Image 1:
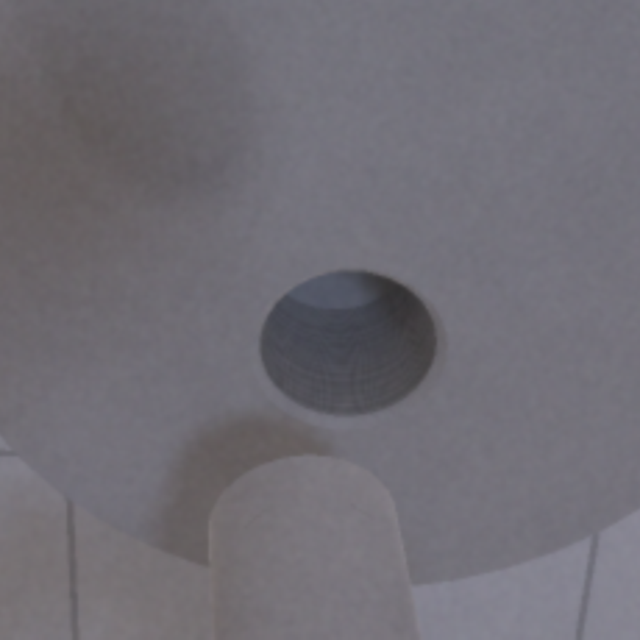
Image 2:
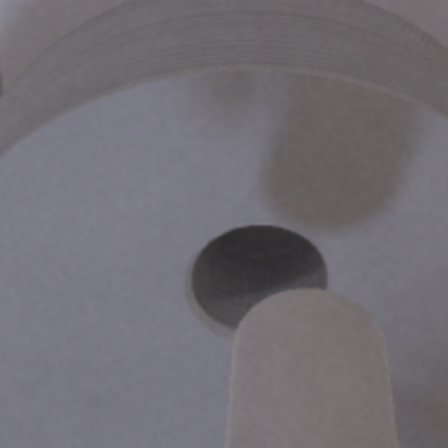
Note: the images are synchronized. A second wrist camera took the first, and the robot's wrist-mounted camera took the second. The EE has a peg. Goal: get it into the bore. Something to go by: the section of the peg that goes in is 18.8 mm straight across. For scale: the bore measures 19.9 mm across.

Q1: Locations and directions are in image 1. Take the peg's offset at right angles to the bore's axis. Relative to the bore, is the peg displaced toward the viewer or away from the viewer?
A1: Away from the viewer

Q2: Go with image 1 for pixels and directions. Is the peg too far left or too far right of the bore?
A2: left

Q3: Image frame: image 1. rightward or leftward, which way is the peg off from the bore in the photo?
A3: leftward

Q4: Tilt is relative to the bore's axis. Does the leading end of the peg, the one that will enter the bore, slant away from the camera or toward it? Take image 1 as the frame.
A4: toward

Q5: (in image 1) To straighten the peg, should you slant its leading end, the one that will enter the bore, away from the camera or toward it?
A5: away

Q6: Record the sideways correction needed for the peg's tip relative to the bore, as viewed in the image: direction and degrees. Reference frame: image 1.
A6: Right, 3.4°

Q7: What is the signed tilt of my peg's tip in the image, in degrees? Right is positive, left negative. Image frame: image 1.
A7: -3.4°
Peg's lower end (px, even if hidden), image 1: x=300, y=510
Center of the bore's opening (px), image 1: x=348, y=351
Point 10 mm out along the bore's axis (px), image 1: x=355, y=412
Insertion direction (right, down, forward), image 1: [0.00, -0.38, 0.93]
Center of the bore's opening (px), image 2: x=260, y=285
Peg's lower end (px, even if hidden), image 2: x=309, y=339
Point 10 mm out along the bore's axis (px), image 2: x=262, y=337
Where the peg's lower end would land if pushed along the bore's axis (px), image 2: x=299, y=248
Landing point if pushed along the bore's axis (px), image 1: x=295, y=397

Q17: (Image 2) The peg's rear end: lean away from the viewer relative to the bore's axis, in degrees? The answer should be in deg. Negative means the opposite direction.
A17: -2.8
